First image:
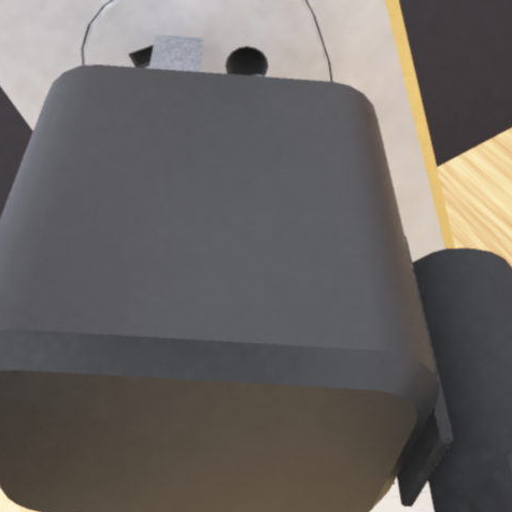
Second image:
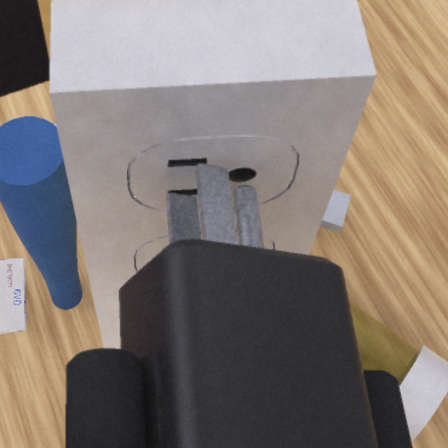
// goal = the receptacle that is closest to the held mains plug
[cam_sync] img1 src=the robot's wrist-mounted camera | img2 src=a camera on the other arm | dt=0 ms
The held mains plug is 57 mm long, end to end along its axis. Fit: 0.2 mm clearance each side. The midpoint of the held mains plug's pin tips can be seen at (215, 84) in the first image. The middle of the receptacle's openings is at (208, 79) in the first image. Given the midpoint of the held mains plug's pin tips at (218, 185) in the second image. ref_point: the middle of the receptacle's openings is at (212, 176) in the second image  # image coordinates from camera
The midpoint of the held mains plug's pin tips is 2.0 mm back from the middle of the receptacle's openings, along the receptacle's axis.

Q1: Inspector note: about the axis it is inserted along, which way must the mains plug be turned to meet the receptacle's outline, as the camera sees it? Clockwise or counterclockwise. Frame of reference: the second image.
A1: counterclockwise
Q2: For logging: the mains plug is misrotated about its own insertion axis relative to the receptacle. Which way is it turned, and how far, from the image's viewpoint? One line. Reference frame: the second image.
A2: clockwise 26 degrees
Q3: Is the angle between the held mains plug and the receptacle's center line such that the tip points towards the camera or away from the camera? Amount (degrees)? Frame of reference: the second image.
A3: 0°
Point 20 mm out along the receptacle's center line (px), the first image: (201, 166)
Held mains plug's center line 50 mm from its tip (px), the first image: (196, 386)
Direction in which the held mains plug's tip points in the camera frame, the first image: [0.02, -0.72, 0.70]
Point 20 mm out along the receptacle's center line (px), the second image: (222, 272)
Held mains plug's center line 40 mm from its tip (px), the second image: (242, 394)
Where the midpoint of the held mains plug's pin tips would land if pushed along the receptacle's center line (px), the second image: (217, 176)
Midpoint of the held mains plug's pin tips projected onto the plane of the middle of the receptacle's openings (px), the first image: (215, 77)
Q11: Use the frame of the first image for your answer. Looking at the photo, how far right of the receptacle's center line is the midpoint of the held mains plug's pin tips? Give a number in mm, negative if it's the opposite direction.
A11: +1
